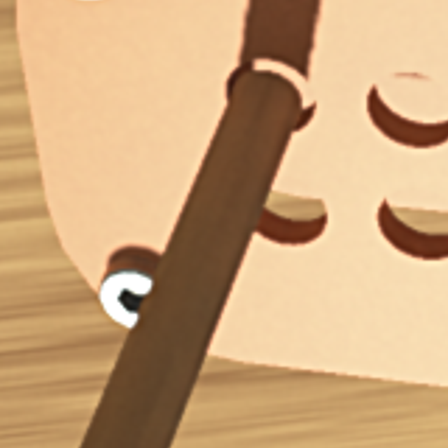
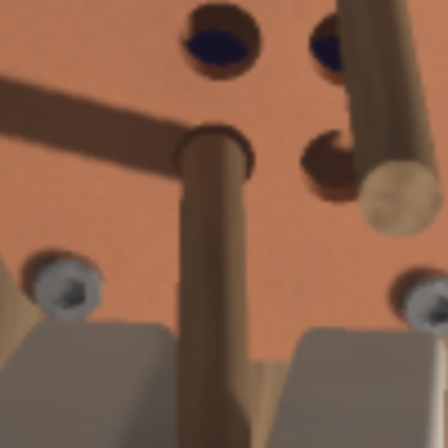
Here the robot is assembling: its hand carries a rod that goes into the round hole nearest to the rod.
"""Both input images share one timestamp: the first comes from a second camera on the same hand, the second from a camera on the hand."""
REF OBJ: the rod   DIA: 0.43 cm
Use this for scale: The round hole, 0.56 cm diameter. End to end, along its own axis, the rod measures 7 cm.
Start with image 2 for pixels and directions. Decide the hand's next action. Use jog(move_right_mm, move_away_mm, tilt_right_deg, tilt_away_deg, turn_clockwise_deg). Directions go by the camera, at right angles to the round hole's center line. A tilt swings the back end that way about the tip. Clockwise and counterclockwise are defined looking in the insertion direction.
jog(0.1, -0.1, 0, 0, 0)
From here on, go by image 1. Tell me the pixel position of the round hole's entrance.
(270, 97)
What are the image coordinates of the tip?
(267, 98)
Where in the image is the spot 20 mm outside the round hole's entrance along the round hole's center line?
(178, 325)
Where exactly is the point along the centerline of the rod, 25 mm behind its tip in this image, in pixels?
(148, 390)
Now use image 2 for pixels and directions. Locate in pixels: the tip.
(212, 162)
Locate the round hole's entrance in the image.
(214, 160)
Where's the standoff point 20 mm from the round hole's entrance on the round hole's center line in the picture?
(214, 299)
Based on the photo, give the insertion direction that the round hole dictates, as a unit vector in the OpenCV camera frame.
[-0.09, -0.53, 0.84]
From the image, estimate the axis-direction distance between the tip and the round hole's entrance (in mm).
0.2 mm
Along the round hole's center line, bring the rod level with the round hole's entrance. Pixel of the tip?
(212, 161)
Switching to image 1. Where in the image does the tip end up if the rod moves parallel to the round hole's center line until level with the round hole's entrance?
(268, 96)
